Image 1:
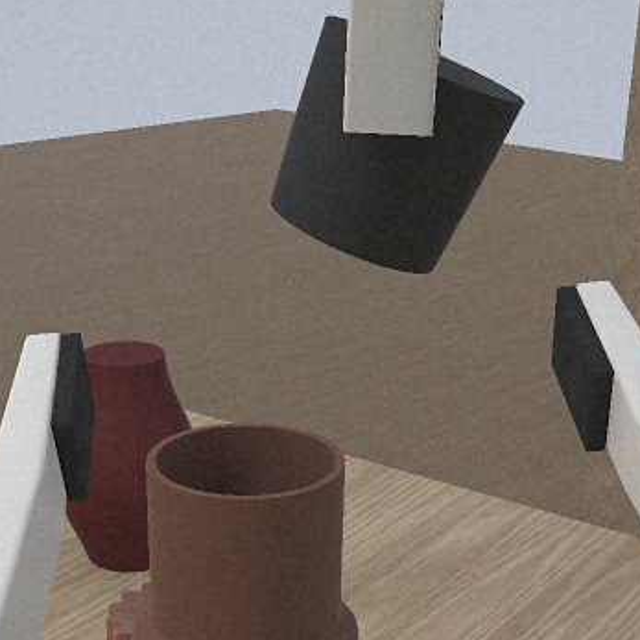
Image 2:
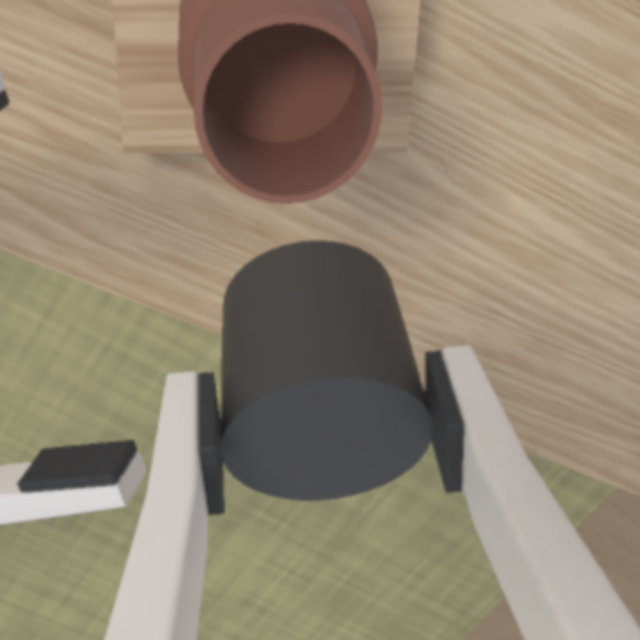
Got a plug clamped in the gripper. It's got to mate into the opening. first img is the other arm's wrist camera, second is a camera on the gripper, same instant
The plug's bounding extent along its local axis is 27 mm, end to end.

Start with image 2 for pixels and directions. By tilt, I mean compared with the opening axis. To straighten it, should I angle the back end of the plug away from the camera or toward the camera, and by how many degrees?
Toward the camera, 21 degrees
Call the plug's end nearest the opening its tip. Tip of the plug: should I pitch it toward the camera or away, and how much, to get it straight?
Away, 21°
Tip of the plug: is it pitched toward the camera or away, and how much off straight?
Toward, 21°
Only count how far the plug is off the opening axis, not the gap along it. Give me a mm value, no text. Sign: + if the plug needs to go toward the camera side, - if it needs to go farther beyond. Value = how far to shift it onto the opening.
16.1
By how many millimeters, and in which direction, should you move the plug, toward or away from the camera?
16.1 mm toward the camera
